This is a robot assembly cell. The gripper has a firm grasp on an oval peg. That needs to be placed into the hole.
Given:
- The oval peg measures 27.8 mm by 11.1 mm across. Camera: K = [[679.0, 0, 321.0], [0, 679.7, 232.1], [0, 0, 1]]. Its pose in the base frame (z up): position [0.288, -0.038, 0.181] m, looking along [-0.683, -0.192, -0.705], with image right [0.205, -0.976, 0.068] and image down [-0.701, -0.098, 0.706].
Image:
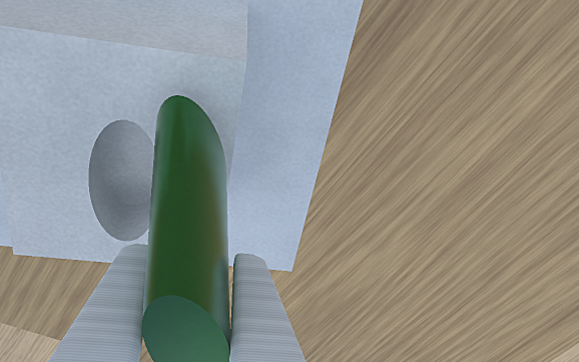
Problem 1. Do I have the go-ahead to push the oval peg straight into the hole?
Not yet. Tilt the oval peg's rear end 3.8 degrees to the left and 5.7 degrees nearer to the camera, pivoting on its leading end. Turn it 15.0 degrees clockwise, as seen from its rear end. Move the oval peg 10.9 mm to the left and 11.3 mm further from the camera. Then guide it straight in.
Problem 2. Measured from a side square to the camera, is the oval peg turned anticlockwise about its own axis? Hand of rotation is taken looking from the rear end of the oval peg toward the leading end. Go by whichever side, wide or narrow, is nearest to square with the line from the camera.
yes
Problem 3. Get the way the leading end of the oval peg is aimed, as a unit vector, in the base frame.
[0.10, 0.06, -0.99]
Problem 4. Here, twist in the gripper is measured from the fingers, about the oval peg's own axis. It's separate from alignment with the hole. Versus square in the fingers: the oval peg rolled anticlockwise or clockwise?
anticlockwise
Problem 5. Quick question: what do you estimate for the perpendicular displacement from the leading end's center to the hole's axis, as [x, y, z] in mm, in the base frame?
[-10.4, 11.7, 0.0]
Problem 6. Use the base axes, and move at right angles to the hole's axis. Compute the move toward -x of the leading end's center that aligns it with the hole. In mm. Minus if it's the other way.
10.4
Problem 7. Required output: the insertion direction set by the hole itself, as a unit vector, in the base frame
[0.00, 0.00, -1.00]
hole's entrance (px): (125, 185)
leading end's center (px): (192, 157)
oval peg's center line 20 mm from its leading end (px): (190, 247)
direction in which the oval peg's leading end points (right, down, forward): [-0.10, -0.78, 0.62]
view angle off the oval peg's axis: 45.0 degrees
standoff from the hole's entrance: 2.3 mm
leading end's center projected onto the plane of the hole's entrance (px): (193, 148)
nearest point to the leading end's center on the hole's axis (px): (123, 193)
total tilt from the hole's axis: 6.8 degrees
